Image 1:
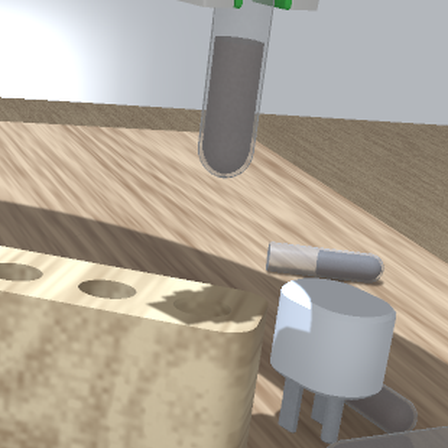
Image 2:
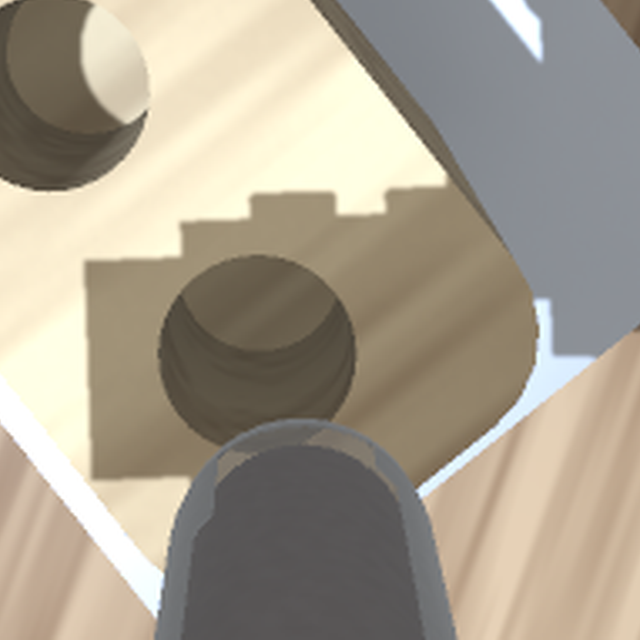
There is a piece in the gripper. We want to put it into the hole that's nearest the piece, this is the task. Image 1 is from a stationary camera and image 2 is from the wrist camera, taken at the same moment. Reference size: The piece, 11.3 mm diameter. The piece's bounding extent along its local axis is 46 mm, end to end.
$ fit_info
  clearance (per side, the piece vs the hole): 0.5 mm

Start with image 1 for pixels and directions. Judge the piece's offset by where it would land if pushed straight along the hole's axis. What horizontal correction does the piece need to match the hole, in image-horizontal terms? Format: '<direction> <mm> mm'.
left 0.7 mm
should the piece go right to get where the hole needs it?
no
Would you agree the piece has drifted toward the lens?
No
